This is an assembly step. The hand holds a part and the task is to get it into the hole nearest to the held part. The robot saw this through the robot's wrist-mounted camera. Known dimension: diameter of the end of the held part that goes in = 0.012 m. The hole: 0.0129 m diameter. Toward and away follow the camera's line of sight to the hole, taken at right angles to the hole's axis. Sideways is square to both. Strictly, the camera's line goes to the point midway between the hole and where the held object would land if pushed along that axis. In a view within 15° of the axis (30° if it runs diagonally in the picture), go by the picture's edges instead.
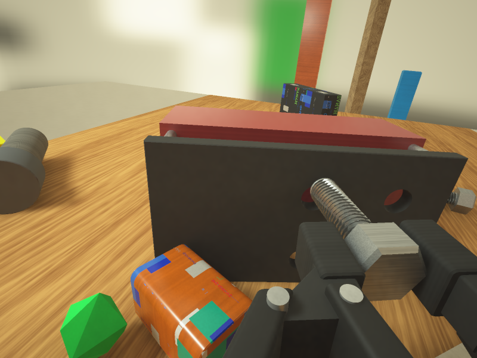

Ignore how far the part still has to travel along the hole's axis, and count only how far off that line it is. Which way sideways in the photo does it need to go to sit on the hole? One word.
left
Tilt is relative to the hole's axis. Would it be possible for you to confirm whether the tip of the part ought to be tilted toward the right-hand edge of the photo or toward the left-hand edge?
It ought to be tilted toward the right-hand edge.
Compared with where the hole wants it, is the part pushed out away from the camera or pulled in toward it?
Pulled in
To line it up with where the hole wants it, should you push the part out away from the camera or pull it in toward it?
Push out
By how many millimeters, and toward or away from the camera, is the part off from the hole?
3.1 mm toward the camera.
